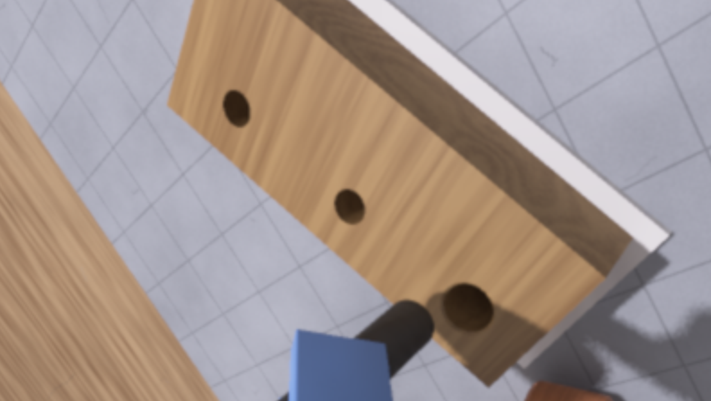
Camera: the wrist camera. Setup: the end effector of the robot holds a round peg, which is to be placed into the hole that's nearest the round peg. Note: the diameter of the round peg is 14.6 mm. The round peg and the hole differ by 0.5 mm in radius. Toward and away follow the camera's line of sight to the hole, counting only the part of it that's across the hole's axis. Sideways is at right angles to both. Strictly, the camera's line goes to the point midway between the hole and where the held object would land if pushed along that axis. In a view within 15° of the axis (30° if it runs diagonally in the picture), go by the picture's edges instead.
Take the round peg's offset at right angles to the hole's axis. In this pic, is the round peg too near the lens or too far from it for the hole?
Too far
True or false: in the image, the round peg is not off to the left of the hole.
False
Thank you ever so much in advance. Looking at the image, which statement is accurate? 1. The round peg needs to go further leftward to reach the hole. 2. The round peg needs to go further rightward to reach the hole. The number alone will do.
2
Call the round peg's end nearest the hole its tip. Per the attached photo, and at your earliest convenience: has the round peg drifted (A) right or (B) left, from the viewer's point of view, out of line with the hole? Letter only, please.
B
